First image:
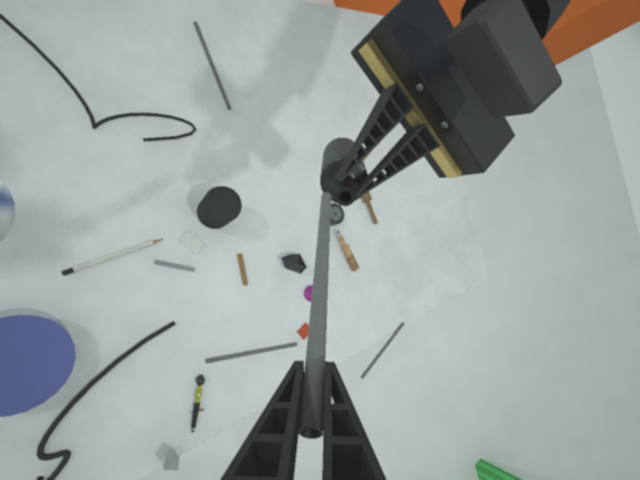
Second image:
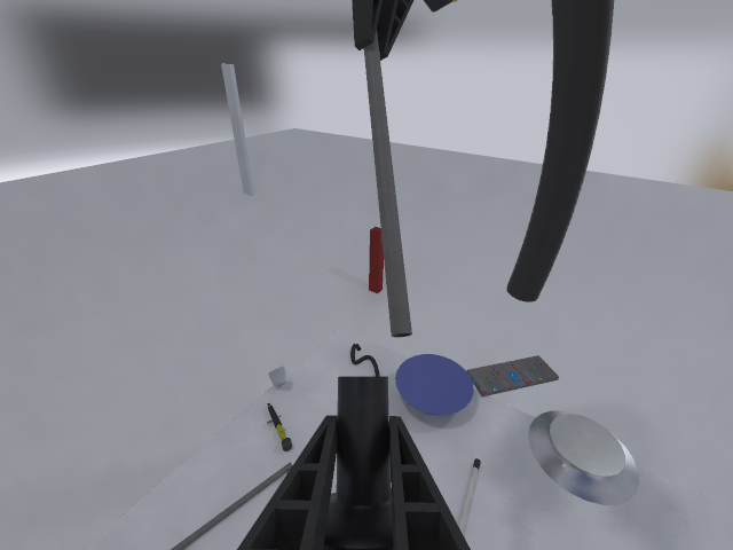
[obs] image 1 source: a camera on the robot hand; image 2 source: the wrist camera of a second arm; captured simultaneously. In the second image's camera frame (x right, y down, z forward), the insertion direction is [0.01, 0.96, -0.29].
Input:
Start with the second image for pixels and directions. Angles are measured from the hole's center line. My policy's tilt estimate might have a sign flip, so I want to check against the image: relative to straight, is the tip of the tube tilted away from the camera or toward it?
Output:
The tip is tilted toward the camera.
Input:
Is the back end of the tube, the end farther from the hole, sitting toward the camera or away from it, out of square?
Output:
Away from it
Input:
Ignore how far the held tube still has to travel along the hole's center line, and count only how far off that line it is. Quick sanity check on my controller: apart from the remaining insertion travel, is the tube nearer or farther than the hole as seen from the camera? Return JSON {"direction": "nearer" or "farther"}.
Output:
{"direction": "farther"}
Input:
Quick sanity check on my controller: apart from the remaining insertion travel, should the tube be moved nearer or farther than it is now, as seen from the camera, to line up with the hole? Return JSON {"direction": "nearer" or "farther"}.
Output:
{"direction": "nearer"}
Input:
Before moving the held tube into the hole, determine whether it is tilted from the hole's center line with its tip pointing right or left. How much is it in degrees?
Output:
3.7 degrees right
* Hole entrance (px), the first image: (345, 196)
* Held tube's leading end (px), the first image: (326, 196)
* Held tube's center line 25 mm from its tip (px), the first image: (325, 215)
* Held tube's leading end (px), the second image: (401, 335)
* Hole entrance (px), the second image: (362, 376)
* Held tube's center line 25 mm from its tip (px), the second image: (394, 263)
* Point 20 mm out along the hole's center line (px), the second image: (362, 309)
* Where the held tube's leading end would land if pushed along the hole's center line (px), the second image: (403, 376)
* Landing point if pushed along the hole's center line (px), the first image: (326, 190)
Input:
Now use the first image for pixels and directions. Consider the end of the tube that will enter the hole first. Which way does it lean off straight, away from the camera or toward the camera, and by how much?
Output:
Toward the camera, 5.1°
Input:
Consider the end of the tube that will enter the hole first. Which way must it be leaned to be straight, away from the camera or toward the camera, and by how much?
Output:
Away from the camera, 5.1°
